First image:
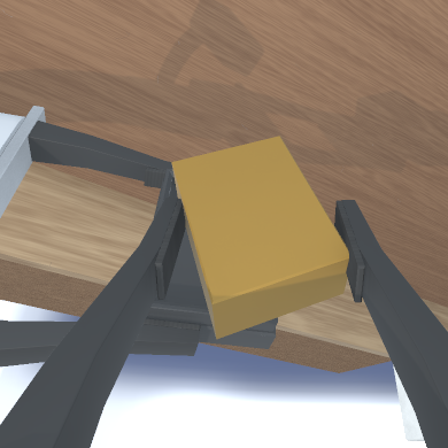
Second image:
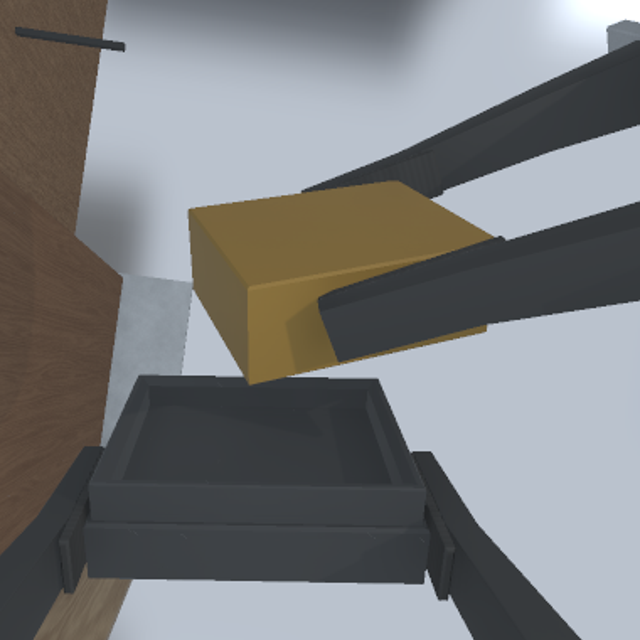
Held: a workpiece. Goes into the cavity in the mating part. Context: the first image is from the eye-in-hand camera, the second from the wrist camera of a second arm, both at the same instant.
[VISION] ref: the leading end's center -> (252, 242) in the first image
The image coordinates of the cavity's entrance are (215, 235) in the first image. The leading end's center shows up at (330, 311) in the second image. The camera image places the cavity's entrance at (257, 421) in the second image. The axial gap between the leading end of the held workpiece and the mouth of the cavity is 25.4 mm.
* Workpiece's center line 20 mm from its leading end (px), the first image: (252, 209)
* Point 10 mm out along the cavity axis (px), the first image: (219, 222)
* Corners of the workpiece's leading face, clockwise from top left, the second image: (196, 292), (387, 258), (482, 333), (250, 385)
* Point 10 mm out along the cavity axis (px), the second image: (258, 385)
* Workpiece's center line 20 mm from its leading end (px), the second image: (335, 238)
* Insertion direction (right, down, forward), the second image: [-0.01, 0.94, 0.35]
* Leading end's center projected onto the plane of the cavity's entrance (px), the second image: (325, 401)
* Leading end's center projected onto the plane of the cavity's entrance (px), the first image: (240, 276)

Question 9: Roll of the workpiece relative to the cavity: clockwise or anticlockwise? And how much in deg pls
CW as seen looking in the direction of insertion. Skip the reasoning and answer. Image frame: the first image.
Anticlockwise, 20°

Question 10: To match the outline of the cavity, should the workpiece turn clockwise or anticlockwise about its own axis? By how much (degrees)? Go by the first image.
Clockwise, 20°

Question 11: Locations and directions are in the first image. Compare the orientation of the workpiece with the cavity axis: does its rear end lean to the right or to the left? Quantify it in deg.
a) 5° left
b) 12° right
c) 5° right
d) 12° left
d

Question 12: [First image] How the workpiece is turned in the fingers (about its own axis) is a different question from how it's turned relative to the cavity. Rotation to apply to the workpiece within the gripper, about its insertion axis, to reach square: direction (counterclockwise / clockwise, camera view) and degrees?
clockwise, 20°

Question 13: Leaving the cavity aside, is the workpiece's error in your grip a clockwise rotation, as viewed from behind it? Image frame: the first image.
No

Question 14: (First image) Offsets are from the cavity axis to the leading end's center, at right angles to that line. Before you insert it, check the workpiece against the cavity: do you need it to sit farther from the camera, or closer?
Farther

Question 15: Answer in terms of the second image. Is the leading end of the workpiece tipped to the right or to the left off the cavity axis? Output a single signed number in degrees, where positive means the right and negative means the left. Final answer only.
0
